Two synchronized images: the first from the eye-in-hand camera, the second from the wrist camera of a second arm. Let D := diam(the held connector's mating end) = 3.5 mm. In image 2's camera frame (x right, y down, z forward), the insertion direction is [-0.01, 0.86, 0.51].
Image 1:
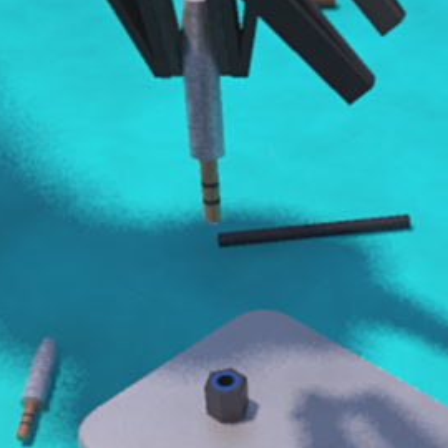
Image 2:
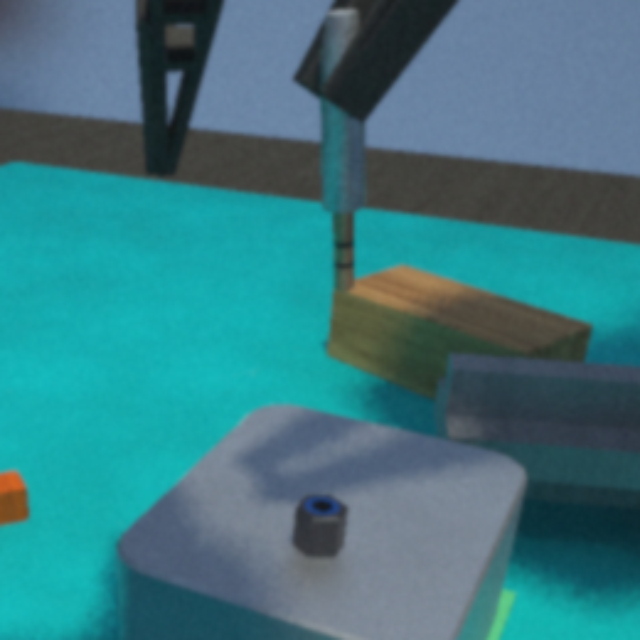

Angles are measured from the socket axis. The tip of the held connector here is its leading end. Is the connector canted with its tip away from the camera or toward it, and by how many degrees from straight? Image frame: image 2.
Tip away from the camera, 4°
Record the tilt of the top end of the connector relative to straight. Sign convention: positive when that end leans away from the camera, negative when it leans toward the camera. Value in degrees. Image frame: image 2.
-4°
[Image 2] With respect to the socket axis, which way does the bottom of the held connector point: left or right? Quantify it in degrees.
Right, 6 deg
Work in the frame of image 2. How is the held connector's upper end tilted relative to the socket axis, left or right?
Left
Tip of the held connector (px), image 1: [213, 221]
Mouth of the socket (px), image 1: [225, 381]
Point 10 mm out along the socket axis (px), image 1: [223, 347]
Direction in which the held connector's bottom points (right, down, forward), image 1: [0.01, 0.81, 0.58]
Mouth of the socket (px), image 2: [322, 506]
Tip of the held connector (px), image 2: [344, 288]
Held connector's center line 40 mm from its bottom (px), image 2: [342, 29]
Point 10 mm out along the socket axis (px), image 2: [326, 460]
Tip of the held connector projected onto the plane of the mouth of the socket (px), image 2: [322, 506]
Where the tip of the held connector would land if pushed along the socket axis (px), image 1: [225, 381]
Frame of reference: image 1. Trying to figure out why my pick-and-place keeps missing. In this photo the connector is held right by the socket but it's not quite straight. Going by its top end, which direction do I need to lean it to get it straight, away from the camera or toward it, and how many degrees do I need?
Toward the camera, 7°
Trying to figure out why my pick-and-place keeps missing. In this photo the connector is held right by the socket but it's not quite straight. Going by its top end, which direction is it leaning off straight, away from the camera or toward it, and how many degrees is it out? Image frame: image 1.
Away from the camera, 7°
